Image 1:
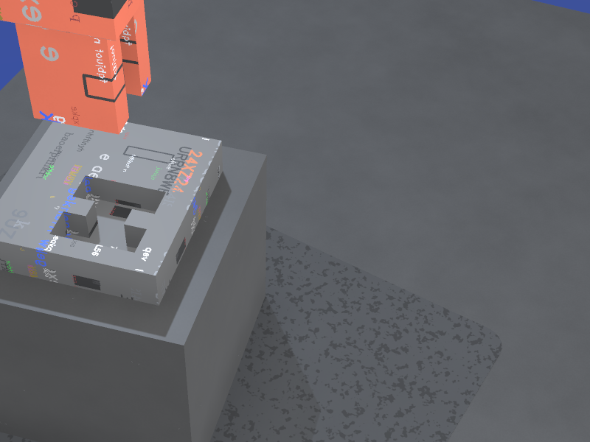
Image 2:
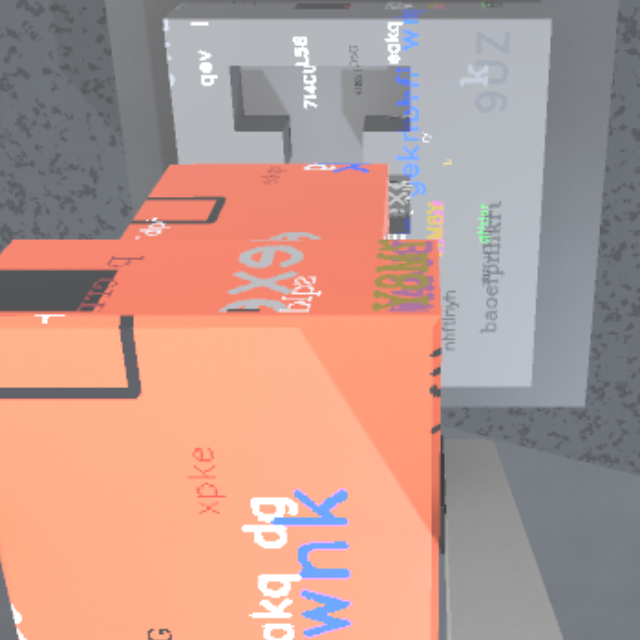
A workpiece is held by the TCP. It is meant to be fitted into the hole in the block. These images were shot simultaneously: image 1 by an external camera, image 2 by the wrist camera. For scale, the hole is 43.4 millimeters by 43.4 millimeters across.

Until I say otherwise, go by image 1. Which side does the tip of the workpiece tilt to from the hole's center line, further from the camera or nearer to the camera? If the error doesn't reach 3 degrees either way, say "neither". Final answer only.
neither
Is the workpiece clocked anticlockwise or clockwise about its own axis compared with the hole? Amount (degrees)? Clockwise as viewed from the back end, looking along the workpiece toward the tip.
0 degrees
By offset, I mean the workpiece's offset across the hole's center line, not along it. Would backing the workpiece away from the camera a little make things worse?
No
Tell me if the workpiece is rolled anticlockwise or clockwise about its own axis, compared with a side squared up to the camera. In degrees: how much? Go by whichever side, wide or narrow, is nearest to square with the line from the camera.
Clockwise, 28 degrees
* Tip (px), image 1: [93, 98]
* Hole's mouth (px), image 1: [109, 212]
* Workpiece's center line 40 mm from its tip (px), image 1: [82, 22]
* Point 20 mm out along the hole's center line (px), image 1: [104, 182]
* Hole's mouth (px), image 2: [323, 153]
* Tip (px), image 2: [285, 264]
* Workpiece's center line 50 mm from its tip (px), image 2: [247, 401]
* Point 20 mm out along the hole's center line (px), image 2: [316, 179]
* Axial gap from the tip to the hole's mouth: 72 mm
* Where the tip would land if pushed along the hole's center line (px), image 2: [318, 148]
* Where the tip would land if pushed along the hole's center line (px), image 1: [110, 214]
